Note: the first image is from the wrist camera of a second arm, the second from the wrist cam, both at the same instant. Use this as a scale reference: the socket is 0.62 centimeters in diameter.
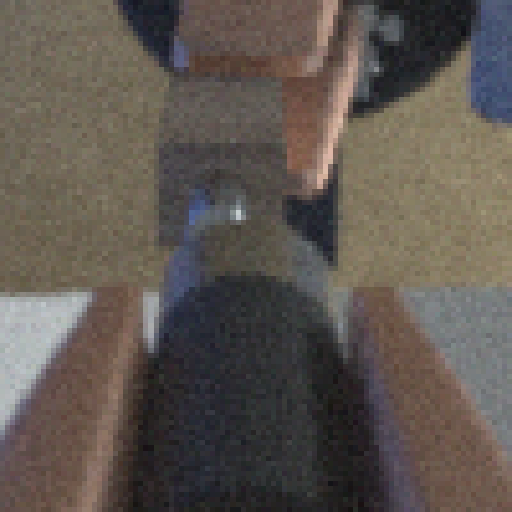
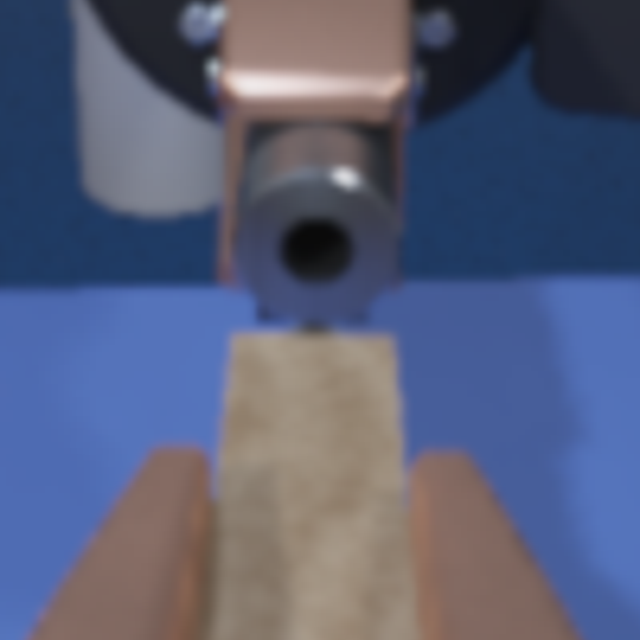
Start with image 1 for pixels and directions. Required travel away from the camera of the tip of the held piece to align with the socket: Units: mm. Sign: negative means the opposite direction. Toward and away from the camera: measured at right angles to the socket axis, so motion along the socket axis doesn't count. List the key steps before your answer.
Image 1: tip at (218, 235), socket at (246, 298)
Image 2: tip at (312, 352), socket at (316, 251)
Let g be the gap along the axis, d the offset away from image 1's camera, and s the offset to the right in image 1
s ≈ -2.5 mm
In image 1 it looks 5.2 mm out along the axis: 0.49 g - 0.87 d - 0.02 s = 5.2
In image 2 it looks -0.2 mm across the axis (right is positive): -1.0 d - 0.02 s = -0.2
Solving: g = 11.0 mm, d = 0.2 mm
Answer: -0.2

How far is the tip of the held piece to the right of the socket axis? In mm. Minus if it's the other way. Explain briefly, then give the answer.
Tip at (218, 235), socket at (246, 298)
Gap along the axis ≈ 10.9 mm
Pushed straight in, it lands at (215, 300)
Its miss has a component of 31.7 px to the left
Scale that way ≈ 12.68 px/mm
Offset = 31.7 / 12.68 = 2.5 mm
Answer: -2.5

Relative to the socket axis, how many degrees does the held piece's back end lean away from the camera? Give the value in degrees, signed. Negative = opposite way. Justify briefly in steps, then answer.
Tip at (218, 235)
30 mm back along its center line: (225, 111)
If it were straight, that would be at (224, 111)
The difference has a component of 0.7 px nearer to the camera
At about 8.39 px/mm, that's 0.7 / 8.39 = 0.1 mm
Its back end leans asin(0.1 / 30) = 0° that way
Answer: 0
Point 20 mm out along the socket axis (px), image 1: (246, 189)
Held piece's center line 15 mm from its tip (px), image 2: (310, 479)
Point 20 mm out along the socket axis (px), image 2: (313, 393)
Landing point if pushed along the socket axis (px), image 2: (313, 279)
